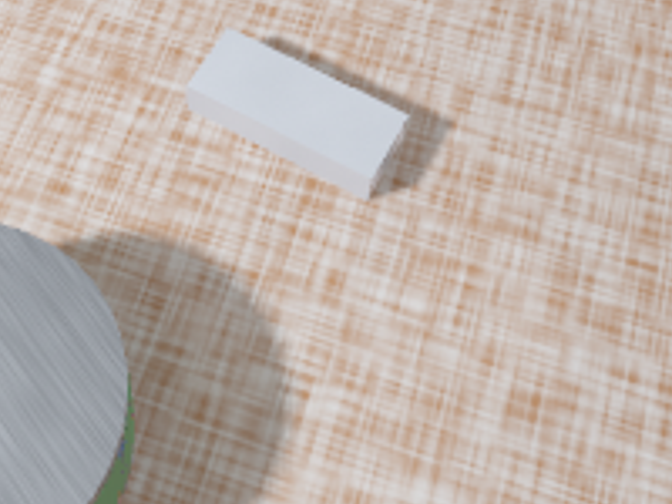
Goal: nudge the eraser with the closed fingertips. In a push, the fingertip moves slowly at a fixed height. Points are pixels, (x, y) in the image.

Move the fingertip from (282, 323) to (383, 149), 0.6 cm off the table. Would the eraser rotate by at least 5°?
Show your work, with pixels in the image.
In the image, it goes mostly up.
The center of mass is at (295, 111).
The push's line passes right of the center of mass.
Pushing up, right of the center of mass, turns it counterclockwise.
Answer: Yes
